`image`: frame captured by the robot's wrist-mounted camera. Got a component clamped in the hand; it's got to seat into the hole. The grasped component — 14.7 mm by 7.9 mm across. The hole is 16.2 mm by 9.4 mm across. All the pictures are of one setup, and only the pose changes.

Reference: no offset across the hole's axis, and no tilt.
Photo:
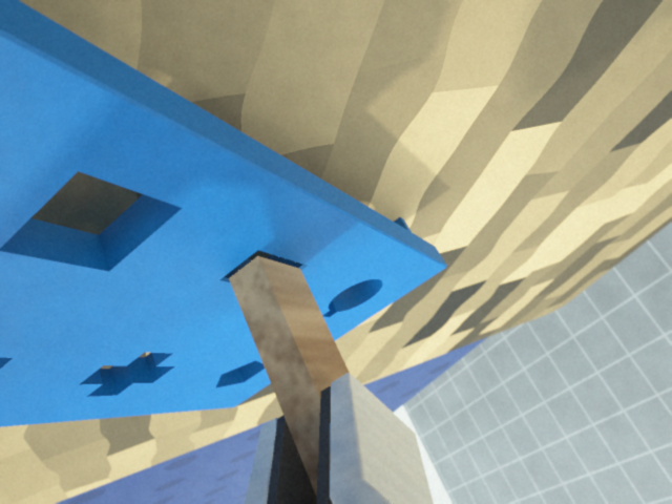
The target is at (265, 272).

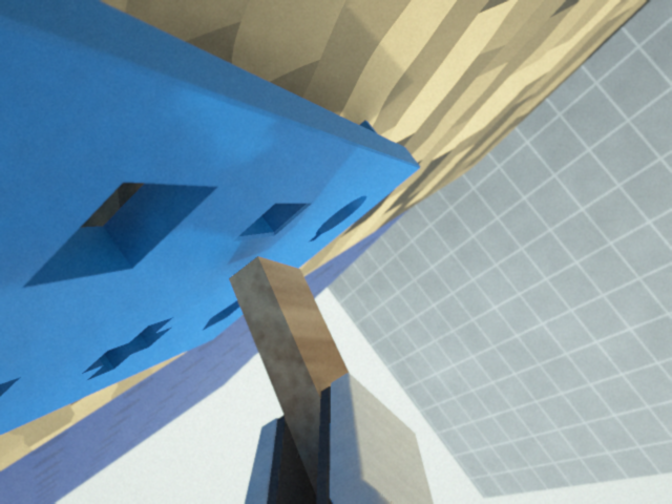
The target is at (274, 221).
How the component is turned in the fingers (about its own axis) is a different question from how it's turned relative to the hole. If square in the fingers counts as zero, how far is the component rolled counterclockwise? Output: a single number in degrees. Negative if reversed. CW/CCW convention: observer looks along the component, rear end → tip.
0.0
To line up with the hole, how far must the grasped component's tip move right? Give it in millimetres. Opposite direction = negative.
7.3
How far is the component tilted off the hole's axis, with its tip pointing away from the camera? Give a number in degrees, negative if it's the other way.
17.0
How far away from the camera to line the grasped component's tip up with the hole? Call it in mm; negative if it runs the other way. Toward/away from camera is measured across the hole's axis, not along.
-11.7
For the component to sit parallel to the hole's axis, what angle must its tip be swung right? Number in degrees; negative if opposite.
-10.5
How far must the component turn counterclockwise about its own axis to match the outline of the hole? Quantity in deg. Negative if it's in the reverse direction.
0.0

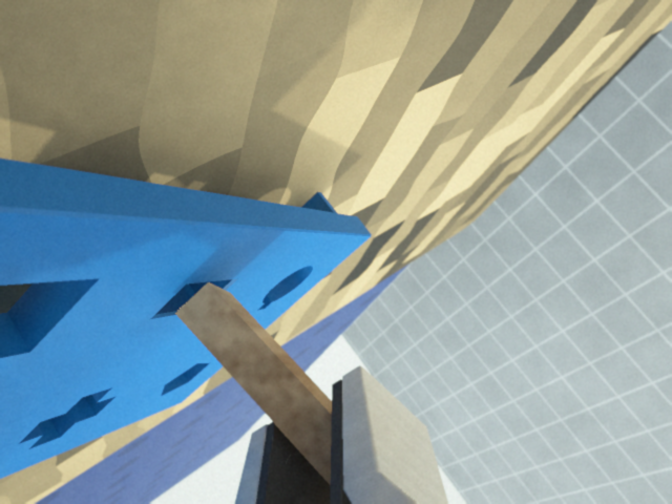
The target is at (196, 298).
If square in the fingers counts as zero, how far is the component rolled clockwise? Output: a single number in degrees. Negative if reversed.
21.9
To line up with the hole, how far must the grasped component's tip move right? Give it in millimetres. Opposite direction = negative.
-0.8
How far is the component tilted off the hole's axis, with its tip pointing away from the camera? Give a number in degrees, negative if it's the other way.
-0.1
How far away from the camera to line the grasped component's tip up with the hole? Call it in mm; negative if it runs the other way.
2.7
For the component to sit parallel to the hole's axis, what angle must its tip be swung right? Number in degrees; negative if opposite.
7.6
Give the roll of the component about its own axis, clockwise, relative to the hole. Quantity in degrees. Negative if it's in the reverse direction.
20.5

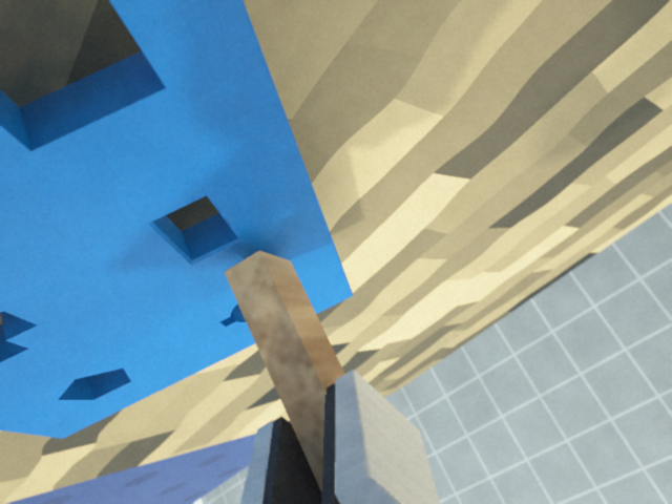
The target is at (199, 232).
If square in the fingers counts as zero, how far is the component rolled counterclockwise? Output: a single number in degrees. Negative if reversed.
-8.6
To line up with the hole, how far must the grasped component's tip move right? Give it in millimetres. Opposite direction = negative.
-7.5
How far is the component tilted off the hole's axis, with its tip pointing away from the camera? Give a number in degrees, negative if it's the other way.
-9.2
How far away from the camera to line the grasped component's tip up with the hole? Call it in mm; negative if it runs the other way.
-14.3
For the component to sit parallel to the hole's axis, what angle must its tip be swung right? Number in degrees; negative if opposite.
1.6
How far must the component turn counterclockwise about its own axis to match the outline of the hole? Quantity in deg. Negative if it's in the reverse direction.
-14.4

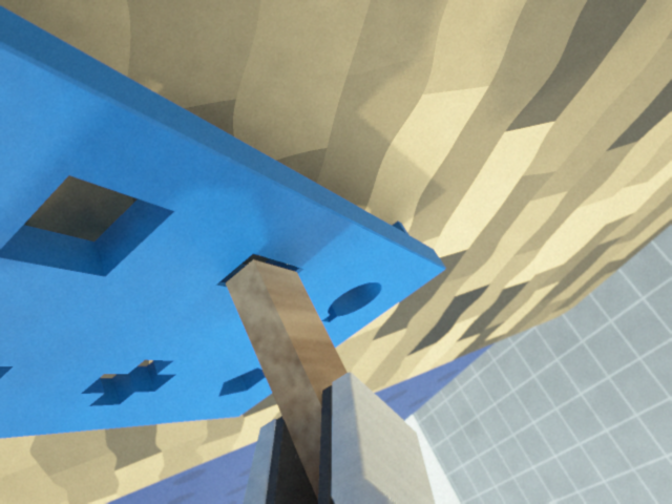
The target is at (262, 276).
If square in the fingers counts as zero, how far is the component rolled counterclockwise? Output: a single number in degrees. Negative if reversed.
0.7
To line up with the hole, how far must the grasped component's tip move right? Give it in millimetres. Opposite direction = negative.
0.0
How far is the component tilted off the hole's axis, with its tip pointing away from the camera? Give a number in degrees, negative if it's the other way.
-0.1
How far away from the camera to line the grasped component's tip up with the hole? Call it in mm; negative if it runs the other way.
0.0
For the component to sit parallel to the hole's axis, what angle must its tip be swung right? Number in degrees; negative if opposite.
0.1
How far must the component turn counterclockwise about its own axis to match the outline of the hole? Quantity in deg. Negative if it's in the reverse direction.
0.0

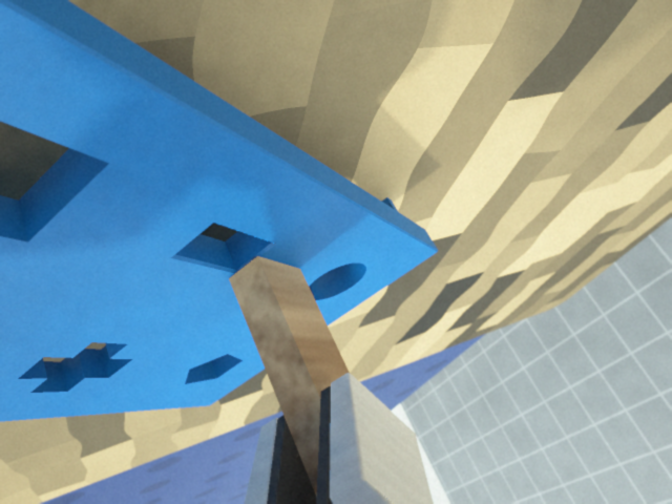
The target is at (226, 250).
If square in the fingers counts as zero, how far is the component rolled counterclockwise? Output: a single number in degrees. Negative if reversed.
0.0
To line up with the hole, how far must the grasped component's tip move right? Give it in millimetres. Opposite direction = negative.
-5.1
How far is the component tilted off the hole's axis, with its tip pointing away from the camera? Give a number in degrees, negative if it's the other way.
0.0
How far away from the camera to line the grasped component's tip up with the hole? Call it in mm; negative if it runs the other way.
-14.3
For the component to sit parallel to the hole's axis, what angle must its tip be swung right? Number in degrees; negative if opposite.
0.0
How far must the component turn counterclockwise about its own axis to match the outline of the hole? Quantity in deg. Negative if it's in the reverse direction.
0.0
